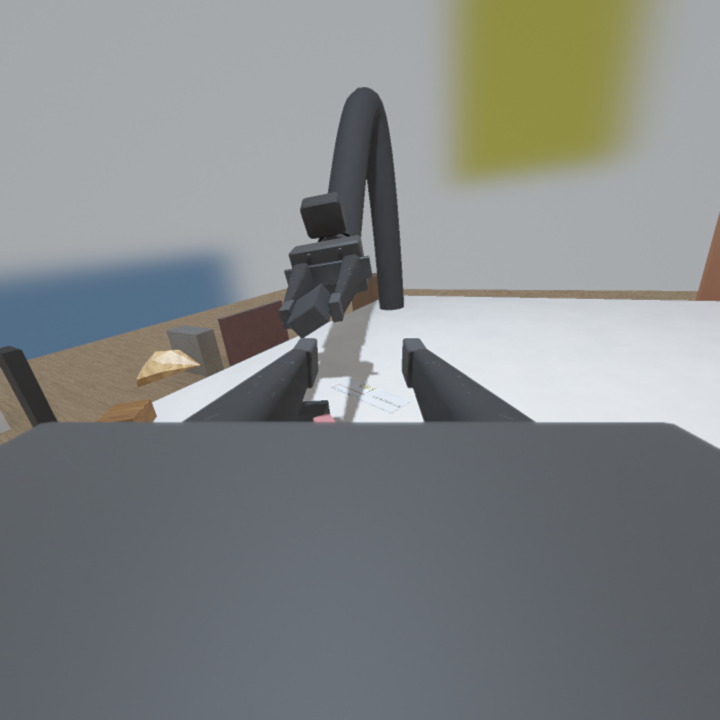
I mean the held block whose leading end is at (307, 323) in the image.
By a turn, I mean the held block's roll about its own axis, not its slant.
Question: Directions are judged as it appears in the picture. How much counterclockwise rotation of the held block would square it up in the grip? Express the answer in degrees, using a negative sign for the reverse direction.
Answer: -25
